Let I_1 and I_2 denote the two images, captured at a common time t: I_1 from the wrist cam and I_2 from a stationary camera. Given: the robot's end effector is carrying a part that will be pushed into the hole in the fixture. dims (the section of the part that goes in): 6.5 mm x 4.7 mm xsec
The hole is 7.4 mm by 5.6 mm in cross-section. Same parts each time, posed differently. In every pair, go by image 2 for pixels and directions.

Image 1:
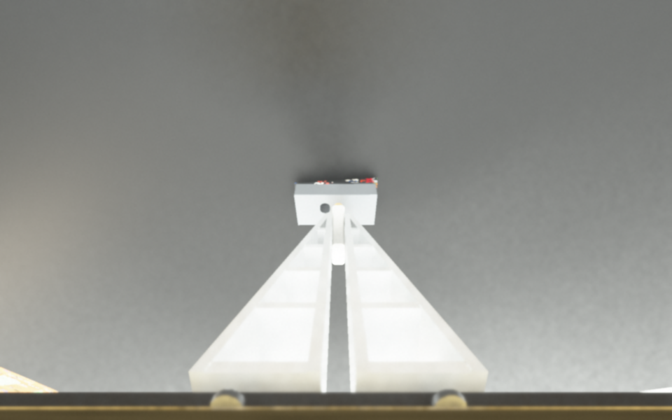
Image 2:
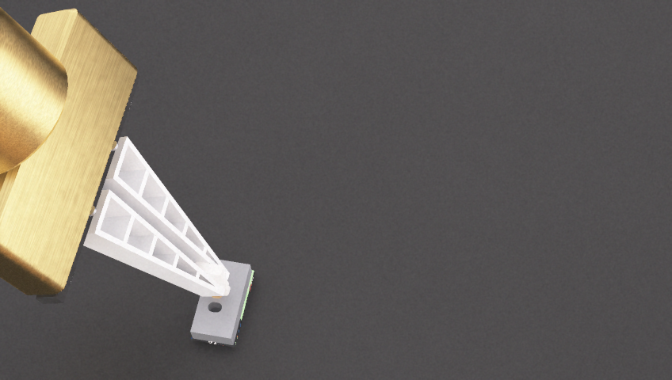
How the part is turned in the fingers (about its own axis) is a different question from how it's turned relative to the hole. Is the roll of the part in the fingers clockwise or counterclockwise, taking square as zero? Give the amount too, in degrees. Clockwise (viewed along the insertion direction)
0 degrees
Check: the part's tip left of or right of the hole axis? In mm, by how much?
3 mm right
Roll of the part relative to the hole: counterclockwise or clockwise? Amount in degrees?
0 degrees
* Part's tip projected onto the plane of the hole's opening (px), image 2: (216,294)
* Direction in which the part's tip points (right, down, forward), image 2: [0.05, 0.48, 0.87]
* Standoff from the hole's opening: 0 mm

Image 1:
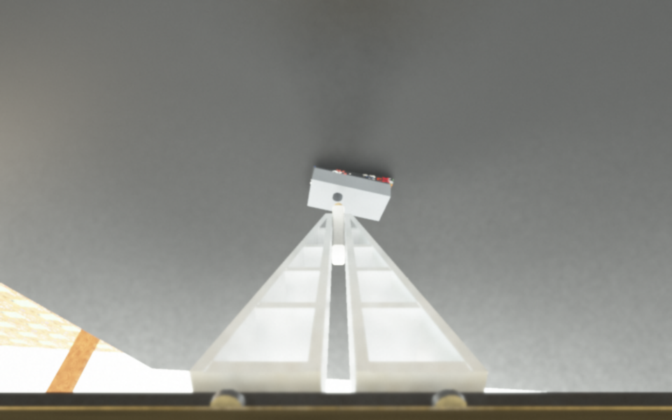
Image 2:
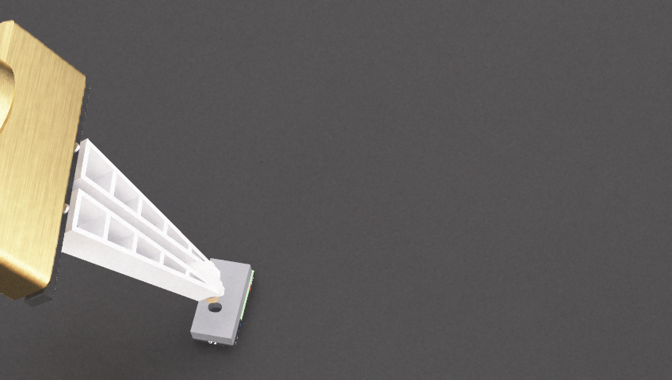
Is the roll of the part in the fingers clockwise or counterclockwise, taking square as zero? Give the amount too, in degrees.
0 degrees
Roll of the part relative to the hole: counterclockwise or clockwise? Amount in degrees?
11 degrees counterclockwise
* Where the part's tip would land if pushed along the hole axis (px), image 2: (214,304)
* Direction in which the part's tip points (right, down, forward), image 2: [0.15, 0.58, 0.80]
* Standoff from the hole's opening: 7 mm

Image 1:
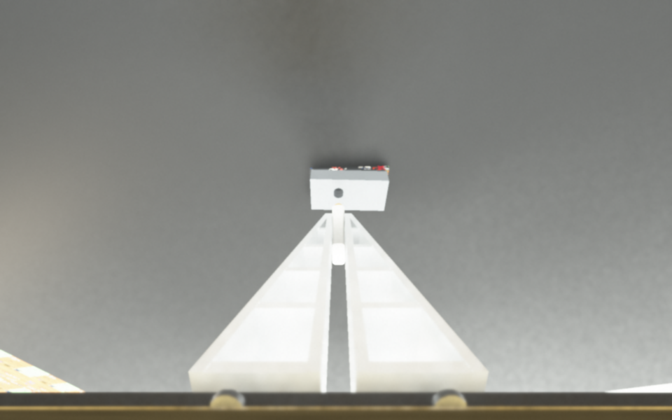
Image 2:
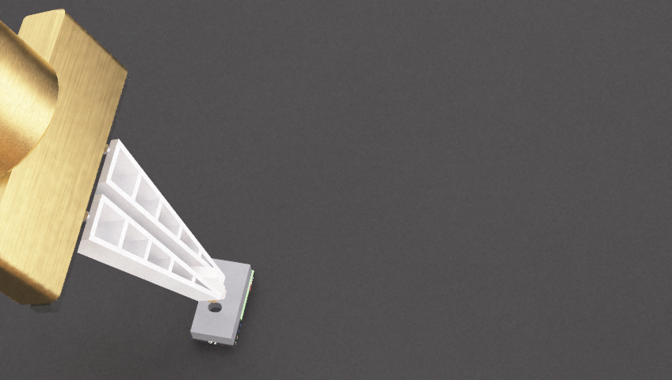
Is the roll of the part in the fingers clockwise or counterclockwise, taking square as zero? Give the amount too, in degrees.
1 degree counterclockwise
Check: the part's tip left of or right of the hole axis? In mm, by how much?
0 mm
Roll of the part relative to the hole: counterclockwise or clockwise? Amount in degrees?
3 degrees counterclockwise
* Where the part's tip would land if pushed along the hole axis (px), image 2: (215,307)
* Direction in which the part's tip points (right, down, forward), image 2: [0.05, 0.48, 0.87]
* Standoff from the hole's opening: 12 mm
